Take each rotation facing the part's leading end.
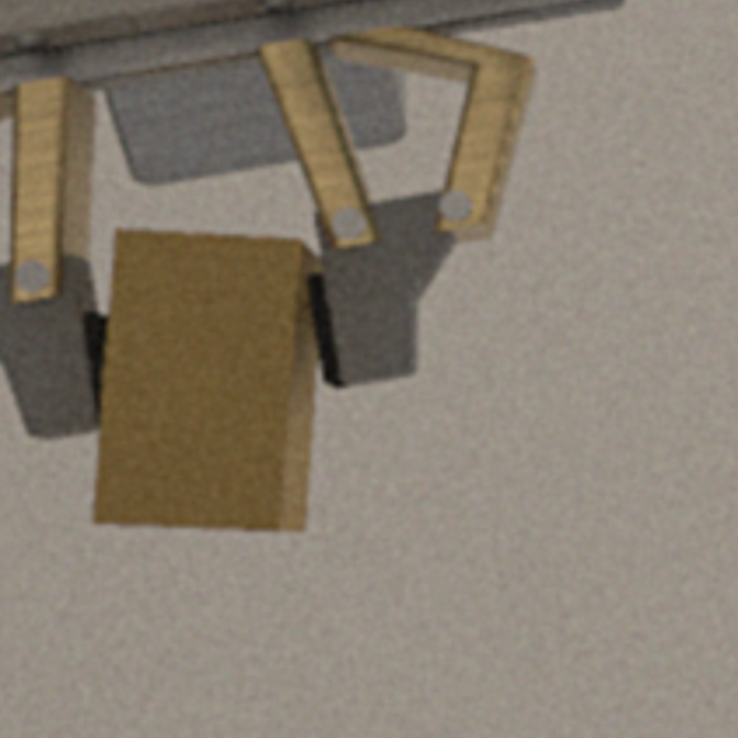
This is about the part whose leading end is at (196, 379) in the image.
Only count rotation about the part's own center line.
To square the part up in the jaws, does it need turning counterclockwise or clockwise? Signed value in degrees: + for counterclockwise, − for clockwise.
13
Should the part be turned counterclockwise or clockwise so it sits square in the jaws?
Counterclockwise
